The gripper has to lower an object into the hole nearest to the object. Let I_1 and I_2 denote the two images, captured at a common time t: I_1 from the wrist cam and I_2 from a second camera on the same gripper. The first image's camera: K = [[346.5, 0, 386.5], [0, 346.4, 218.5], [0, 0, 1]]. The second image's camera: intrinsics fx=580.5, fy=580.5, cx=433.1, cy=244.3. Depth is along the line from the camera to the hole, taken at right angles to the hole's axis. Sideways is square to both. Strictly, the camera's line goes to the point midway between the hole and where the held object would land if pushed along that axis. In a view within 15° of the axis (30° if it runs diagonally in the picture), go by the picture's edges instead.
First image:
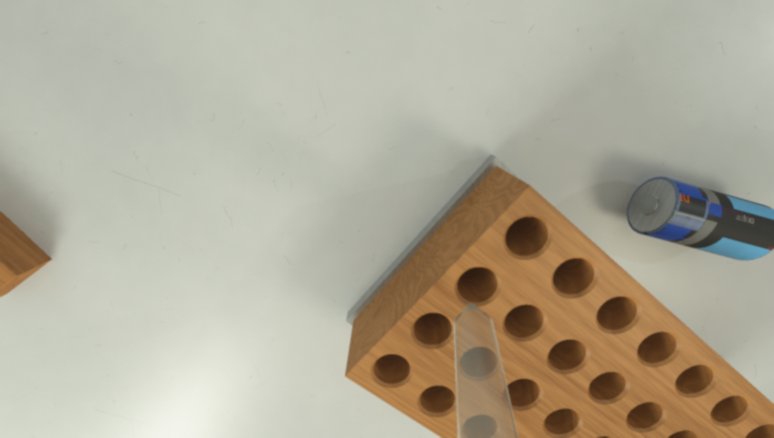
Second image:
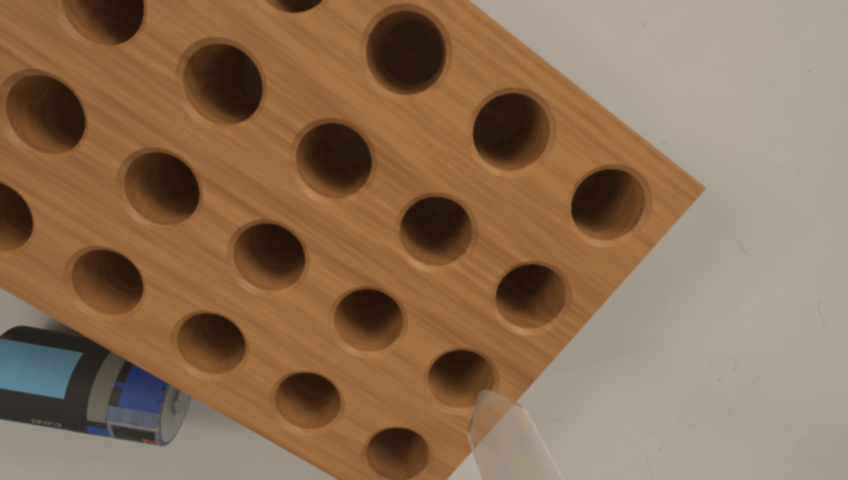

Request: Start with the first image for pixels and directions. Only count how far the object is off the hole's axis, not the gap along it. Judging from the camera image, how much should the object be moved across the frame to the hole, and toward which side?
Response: 6.6 mm toward the right
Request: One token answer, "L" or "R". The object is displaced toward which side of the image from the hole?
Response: L
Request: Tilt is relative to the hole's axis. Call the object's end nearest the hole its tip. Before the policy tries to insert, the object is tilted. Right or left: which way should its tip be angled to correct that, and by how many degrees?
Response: Left, 8 degrees
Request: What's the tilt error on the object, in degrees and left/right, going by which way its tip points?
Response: 8° right
